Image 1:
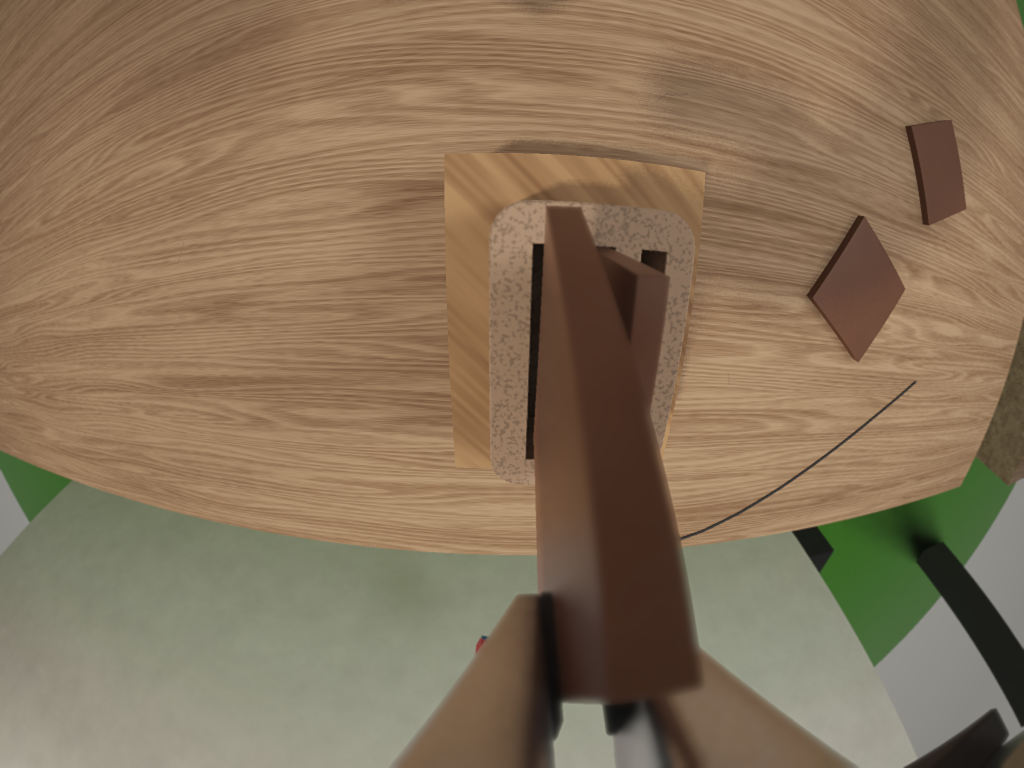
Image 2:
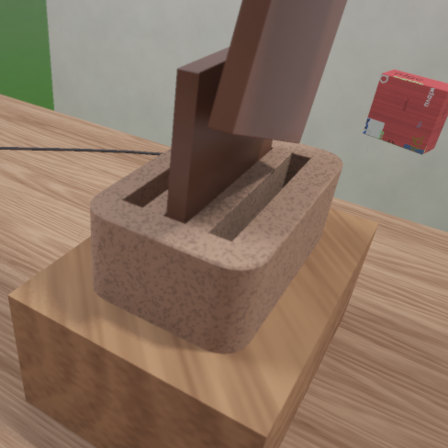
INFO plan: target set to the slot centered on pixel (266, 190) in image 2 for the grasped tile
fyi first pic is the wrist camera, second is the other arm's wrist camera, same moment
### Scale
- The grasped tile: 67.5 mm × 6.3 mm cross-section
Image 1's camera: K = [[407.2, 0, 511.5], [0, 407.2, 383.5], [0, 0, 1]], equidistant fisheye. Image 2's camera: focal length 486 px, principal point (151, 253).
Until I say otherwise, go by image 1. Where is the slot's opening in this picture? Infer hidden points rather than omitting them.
(542, 362)
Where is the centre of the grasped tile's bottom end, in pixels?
(552, 346)
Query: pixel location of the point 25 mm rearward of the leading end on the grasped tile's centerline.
(561, 434)
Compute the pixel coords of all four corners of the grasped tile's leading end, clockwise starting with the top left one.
(545, 205), (580, 206), (555, 436), (533, 436)
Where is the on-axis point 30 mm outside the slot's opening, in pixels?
(551, 412)
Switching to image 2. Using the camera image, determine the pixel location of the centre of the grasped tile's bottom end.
(262, 137)
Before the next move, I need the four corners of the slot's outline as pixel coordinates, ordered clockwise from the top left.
(208, 232), (291, 152), (310, 157), (231, 241)
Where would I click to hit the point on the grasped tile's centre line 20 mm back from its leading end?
(285, 64)
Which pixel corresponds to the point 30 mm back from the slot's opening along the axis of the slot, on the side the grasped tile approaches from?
(285, 100)
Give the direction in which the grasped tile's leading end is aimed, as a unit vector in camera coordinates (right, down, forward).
[-0.24, 0.92, 0.31]
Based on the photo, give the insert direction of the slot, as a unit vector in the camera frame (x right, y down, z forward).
[-0.04, 0.81, 0.59]
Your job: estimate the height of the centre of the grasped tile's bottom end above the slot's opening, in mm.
22.7
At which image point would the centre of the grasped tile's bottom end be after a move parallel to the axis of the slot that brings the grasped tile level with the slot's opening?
(249, 205)
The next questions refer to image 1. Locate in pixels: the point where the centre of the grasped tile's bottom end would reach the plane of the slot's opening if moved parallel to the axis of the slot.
(545, 319)
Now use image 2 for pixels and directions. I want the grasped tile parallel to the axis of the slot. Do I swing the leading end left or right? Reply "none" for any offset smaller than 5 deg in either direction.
Right
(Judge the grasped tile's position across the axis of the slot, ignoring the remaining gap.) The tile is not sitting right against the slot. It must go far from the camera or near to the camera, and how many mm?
Far from the camera, by 12.3 mm.
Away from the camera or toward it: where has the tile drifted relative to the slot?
Toward it
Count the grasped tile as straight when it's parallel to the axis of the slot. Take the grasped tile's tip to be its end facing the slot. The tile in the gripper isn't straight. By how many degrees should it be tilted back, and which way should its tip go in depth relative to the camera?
19.9°, tip away from the camera
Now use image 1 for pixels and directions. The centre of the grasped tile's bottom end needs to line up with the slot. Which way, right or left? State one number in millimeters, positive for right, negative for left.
-3.5
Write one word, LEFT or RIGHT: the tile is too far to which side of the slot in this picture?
RIGHT
